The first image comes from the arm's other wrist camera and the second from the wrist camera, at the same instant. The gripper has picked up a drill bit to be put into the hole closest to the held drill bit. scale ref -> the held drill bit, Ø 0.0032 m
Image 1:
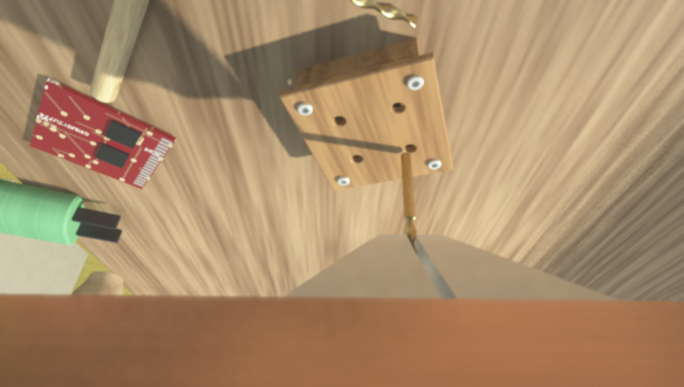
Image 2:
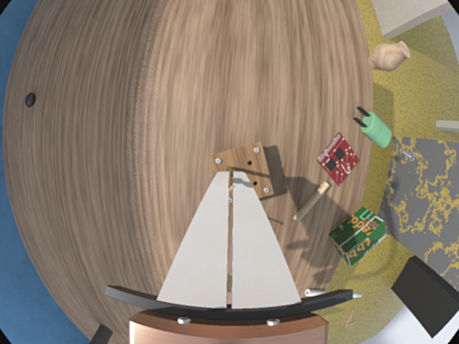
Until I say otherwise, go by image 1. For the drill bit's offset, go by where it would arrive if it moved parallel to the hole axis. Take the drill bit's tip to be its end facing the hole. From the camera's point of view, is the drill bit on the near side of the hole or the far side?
The far side.

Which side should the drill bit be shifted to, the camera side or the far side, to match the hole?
The camera side, 0.8 mm.

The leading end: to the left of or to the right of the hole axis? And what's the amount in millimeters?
left, 1.5 mm

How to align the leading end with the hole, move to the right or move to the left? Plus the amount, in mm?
right, 1.5 mm
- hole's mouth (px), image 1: (410, 148)
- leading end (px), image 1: (405, 155)
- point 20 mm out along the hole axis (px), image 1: (414, 202)
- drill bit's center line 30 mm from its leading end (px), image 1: (411, 240)
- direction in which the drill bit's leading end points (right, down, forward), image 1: [0.03, -0.81, 0.58]
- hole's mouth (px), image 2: (229, 169)
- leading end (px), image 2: (230, 168)
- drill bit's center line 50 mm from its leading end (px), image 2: (231, 186)
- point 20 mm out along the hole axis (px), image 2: (228, 174)
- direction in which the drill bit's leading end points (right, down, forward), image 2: [0.00, -0.20, 0.98]
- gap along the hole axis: 1.6 mm
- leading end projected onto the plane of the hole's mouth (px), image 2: (230, 167)
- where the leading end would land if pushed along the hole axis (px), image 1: (405, 151)
